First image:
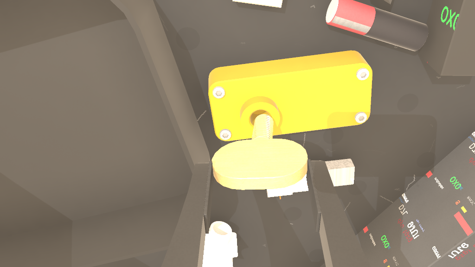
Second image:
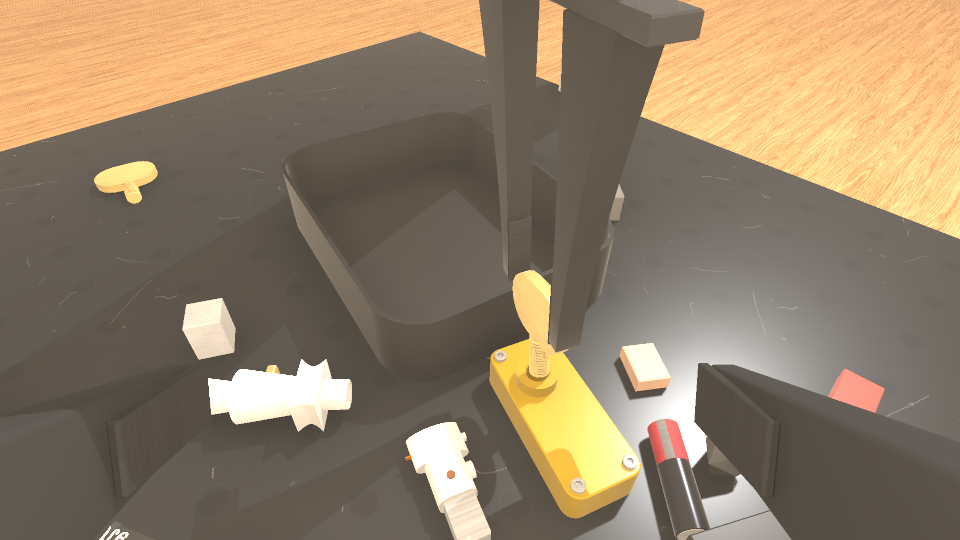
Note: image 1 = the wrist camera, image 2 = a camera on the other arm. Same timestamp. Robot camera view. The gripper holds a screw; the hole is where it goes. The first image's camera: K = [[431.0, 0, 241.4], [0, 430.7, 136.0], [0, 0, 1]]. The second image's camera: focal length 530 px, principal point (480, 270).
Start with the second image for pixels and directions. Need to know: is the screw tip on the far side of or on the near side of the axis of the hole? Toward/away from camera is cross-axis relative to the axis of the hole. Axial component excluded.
Near side
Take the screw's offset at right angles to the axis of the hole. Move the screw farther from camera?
Yes
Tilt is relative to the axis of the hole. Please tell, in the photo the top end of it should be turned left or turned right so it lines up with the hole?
right
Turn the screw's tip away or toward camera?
away
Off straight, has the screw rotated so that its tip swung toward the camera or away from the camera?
Toward the camera
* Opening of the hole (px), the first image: (260, 119)
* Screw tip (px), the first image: (264, 121)
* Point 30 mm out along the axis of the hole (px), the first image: (266, 152)
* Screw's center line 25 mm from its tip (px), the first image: (260, 149)
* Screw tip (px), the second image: (539, 370)
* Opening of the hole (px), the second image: (537, 371)
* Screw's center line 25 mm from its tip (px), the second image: (540, 329)
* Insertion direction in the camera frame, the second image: [-0.01, 0.75, 0.67]
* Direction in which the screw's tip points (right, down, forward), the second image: [0.04, 0.84, 0.55]
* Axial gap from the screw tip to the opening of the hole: 2.5 mm
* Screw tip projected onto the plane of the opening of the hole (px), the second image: (538, 373)
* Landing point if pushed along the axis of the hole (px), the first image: (263, 119)
